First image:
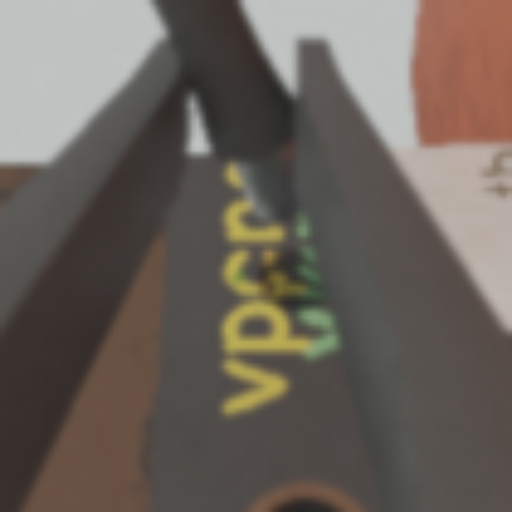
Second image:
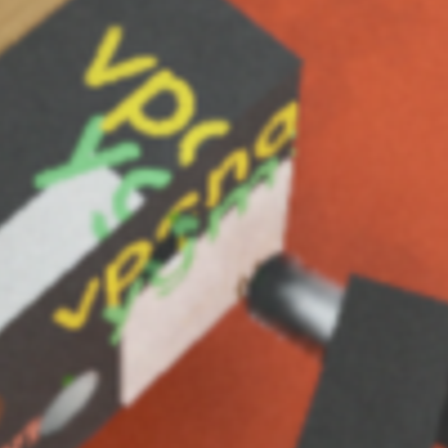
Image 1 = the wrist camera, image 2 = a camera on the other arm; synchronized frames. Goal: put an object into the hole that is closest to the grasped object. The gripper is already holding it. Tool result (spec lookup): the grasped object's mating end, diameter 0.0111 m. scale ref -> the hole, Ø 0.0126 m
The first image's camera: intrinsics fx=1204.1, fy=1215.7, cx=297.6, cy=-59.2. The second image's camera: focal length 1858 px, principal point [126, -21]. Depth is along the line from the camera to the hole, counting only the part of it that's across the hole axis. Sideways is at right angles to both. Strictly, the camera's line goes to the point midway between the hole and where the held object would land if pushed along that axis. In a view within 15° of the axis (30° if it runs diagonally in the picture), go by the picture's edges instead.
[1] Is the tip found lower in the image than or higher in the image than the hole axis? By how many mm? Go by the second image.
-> higher, 5.4 mm
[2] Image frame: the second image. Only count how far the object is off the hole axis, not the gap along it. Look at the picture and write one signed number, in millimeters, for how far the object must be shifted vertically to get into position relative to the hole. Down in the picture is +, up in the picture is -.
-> +5.4 mm
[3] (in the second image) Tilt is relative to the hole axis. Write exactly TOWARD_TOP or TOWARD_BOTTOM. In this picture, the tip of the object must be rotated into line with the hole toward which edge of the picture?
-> TOWARD_TOP
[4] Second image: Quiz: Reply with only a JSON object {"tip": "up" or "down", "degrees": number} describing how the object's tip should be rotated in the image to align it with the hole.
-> {"tip": "up", "degrees": 7}
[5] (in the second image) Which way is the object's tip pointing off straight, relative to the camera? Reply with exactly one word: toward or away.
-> away
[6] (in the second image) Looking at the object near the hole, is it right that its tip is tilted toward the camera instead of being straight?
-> No
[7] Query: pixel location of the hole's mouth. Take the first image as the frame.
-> [297, 277]
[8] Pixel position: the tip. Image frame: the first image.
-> [284, 195]
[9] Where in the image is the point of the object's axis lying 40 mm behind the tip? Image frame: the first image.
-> [203, 16]
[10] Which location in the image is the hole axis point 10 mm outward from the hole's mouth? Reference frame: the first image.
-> [297, 239]
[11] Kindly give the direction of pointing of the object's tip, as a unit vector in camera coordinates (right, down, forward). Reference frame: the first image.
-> [0.28, 0.75, 0.60]
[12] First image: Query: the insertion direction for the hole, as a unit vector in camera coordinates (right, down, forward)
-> [0.00, 0.77, 0.64]
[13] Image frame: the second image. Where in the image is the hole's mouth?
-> [172, 247]
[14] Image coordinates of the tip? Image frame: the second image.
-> [267, 283]
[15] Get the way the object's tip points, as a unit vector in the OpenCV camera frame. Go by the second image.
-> [-0.69, -0.38, 0.62]
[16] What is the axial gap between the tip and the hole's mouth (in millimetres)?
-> 14.6 mm
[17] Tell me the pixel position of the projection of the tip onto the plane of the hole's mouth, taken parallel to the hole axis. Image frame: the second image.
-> [196, 220]
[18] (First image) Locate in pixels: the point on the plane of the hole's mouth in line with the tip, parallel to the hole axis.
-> [285, 251]
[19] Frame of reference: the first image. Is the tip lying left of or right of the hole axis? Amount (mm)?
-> left, 1.9 mm
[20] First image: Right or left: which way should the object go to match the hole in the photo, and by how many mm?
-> Right, 1.9 mm
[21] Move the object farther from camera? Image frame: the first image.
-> No
